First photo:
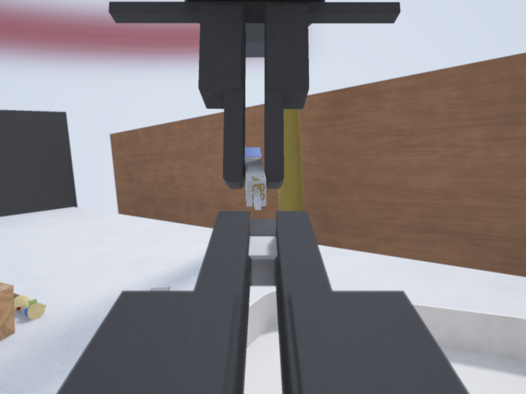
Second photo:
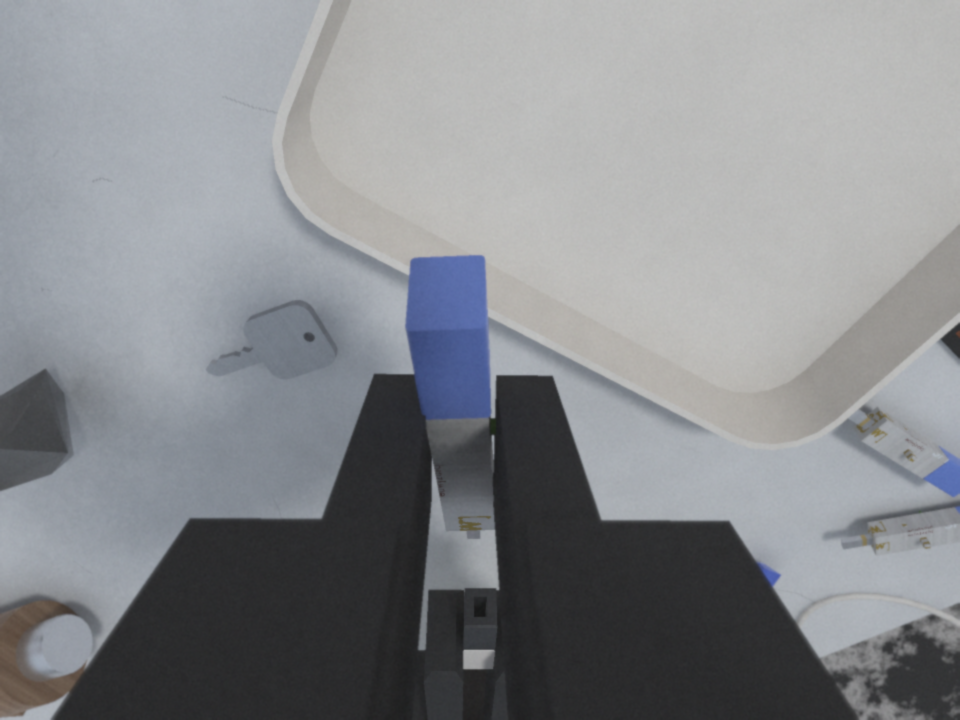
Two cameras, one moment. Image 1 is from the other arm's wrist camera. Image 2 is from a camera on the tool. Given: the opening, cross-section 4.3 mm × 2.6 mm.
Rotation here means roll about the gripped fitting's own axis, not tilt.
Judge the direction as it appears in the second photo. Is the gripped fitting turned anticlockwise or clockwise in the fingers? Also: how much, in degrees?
0°
